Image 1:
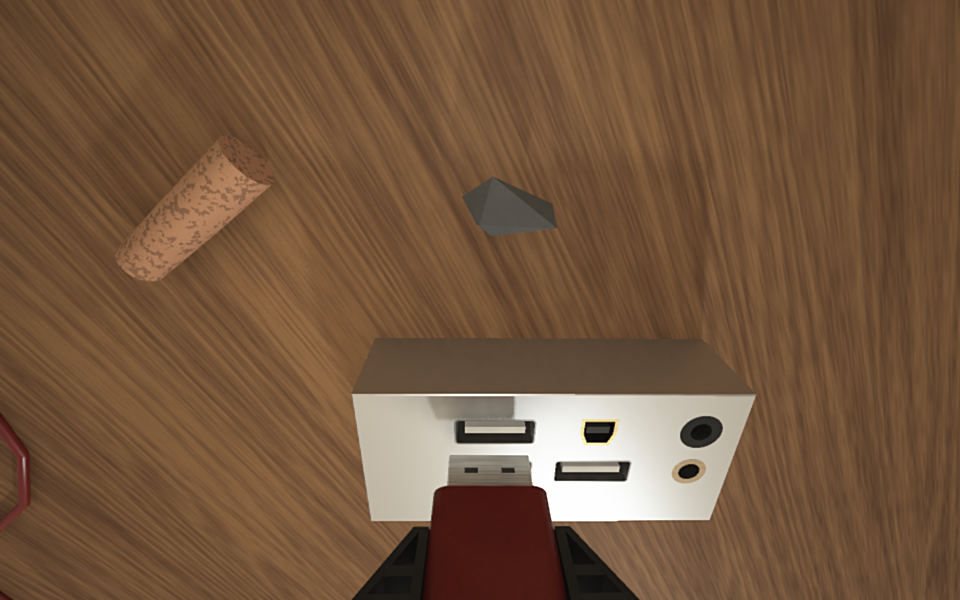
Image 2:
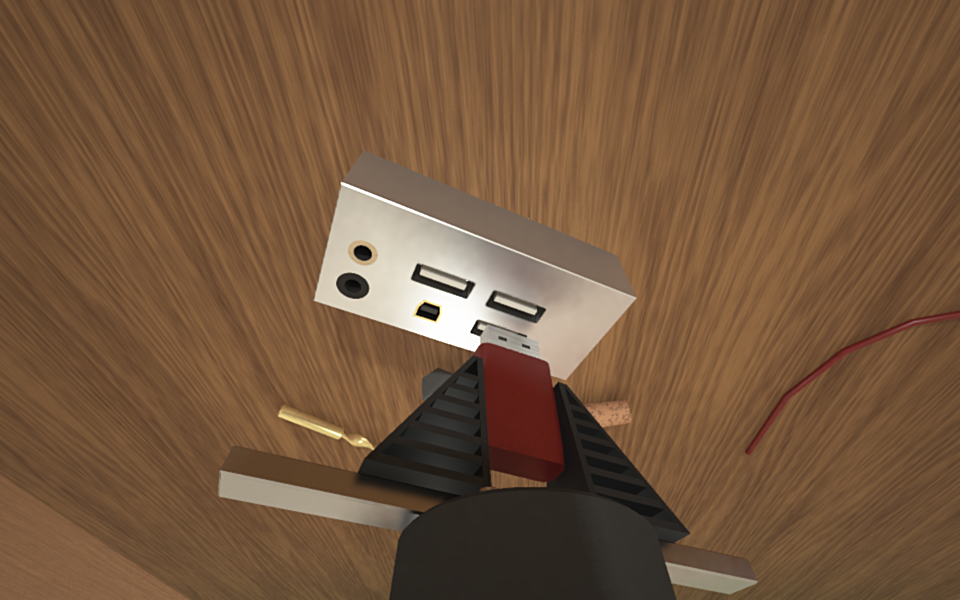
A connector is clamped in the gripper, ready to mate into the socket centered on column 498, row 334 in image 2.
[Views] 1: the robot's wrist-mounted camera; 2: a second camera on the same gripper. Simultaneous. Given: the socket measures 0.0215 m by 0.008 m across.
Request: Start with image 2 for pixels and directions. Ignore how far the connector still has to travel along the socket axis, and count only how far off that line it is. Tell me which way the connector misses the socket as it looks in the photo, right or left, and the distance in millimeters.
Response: Right, 4 millimeters
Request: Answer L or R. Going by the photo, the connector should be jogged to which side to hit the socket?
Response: L
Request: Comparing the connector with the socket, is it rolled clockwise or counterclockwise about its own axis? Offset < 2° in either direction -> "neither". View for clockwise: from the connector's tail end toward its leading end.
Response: neither
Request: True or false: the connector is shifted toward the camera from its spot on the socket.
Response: True
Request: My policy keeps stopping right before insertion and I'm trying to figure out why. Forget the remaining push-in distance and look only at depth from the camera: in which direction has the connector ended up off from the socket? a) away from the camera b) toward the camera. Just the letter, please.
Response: b
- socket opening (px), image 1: (495, 432)
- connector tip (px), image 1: (488, 464)
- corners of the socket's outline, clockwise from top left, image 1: (455, 420), (535, 420), (533, 443), (456, 443)
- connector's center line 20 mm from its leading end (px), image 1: (491, 536)
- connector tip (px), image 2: (509, 339)
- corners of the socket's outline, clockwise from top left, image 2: (477, 318), (527, 335), (518, 349), (468, 332)
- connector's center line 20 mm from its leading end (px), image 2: (511, 381)
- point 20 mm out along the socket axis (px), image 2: (499, 373)
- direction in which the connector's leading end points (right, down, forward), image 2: [0.01, -0.62, 0.78]
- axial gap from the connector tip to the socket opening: 7 mm
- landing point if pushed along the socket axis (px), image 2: (508, 327)
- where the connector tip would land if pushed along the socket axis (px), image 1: (488, 445)
